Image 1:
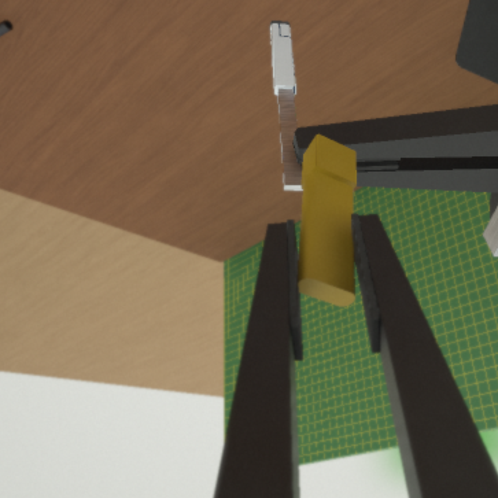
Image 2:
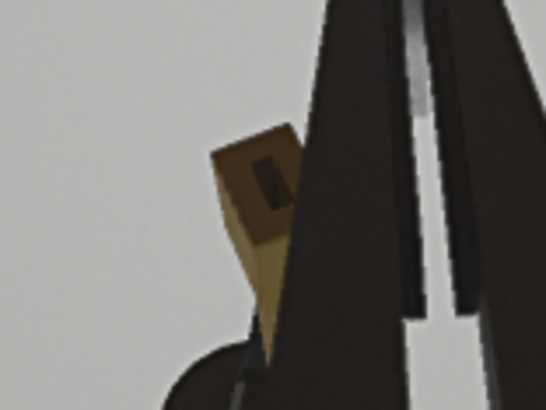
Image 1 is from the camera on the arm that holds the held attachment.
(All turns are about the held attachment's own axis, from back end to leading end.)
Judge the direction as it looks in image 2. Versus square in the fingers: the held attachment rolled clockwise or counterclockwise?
counterclockwise
